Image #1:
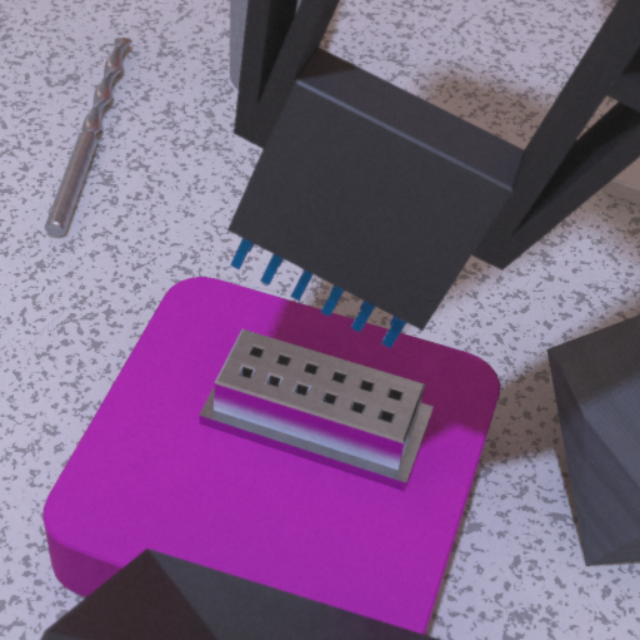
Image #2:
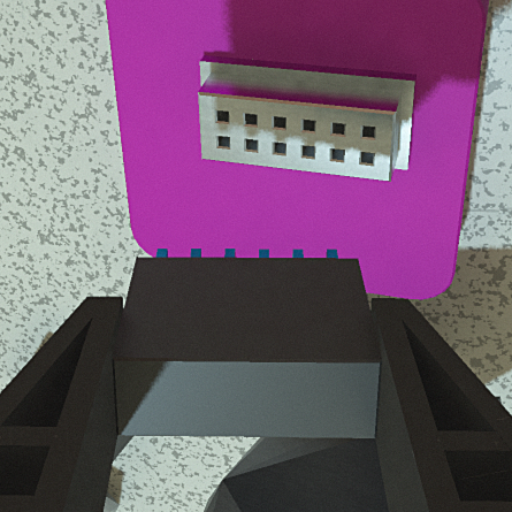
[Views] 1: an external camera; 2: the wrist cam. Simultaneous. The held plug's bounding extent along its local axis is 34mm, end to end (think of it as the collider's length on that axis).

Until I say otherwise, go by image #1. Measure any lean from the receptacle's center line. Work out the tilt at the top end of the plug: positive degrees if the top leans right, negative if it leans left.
+17°
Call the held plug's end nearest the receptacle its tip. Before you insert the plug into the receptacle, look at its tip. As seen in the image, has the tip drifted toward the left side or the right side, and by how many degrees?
The left side, 17 degrees
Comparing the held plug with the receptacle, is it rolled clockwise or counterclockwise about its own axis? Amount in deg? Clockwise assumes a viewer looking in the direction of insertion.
0°
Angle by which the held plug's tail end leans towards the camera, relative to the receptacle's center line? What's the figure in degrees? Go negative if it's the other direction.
-7
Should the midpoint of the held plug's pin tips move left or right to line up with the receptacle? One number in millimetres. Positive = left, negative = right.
-2.4
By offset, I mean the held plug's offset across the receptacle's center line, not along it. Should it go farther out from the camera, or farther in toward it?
Farther out from the camera, 6.4 mm.
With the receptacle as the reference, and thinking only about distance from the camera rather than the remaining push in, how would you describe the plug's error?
Closer to the camera than the target
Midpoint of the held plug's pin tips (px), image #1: (316, 294)
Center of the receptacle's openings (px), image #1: (320, 382)
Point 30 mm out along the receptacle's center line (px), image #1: (336, 259)
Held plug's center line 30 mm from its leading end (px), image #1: (400, 136)
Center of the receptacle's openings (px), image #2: (293, 137)
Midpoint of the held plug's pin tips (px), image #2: (246, 268)
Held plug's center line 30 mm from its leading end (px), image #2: (246, 382)
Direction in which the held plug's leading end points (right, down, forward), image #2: [0.02, -0.39, 0.92]
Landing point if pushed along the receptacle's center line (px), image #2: (288, 170)
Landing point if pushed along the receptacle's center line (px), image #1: (302, 409)
